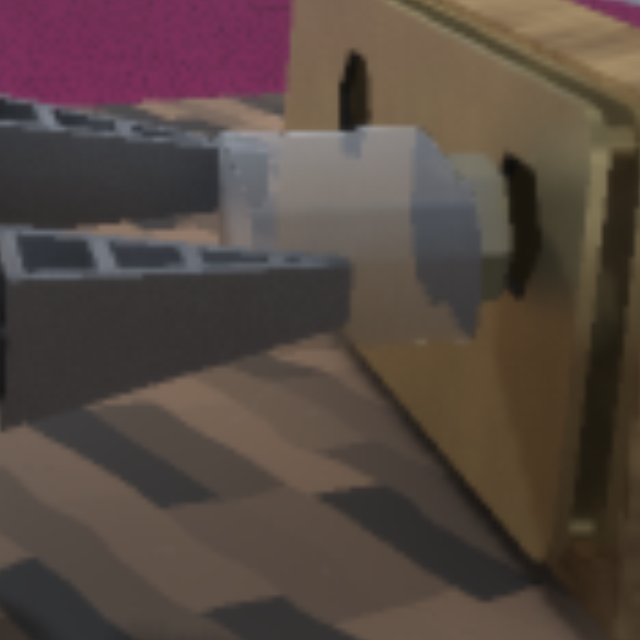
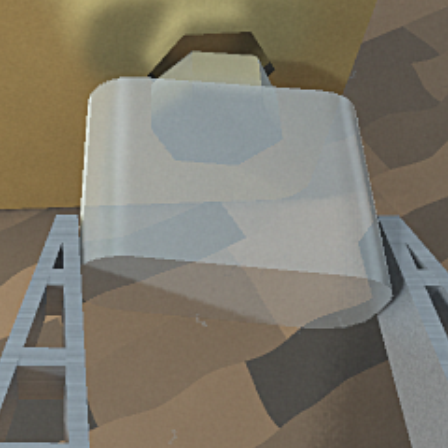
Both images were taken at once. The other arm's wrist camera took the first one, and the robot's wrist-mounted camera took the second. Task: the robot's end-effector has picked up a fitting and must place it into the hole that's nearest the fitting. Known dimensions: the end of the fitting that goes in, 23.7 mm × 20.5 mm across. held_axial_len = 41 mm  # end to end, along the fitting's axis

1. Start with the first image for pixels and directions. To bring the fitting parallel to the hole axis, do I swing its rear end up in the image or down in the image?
Up
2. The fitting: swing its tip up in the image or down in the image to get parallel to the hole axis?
Down
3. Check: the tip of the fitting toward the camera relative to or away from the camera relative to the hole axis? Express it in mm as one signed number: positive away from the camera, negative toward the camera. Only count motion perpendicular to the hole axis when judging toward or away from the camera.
0.0
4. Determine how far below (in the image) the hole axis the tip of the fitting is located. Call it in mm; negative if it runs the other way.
+0.2
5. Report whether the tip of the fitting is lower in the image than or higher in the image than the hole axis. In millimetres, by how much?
Lower, 0.2 mm
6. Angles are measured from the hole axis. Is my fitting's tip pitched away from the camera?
No.
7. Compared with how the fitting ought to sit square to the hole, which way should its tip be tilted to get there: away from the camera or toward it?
Away from the camera
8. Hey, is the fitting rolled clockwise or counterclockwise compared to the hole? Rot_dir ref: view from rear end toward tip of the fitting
Clockwise
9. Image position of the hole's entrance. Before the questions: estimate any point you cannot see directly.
[513, 225]
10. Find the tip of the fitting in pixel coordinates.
[494, 226]
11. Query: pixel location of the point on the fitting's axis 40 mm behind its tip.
[242, 238]
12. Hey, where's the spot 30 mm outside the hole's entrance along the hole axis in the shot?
[331, 223]
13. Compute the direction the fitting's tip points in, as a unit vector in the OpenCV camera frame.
[0.98, -0.02, 0.19]
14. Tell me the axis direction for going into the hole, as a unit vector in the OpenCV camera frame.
[0.95, 0.05, 0.30]
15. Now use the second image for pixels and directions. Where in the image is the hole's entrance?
[210, 72]
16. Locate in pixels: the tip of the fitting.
[213, 85]
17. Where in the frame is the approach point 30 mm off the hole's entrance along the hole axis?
[239, 204]
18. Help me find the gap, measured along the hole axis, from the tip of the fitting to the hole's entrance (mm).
3.2 mm
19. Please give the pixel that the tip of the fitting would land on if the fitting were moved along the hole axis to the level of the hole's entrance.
[210, 73]
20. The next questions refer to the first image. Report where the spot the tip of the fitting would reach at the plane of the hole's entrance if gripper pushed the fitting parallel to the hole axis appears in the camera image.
[513, 226]
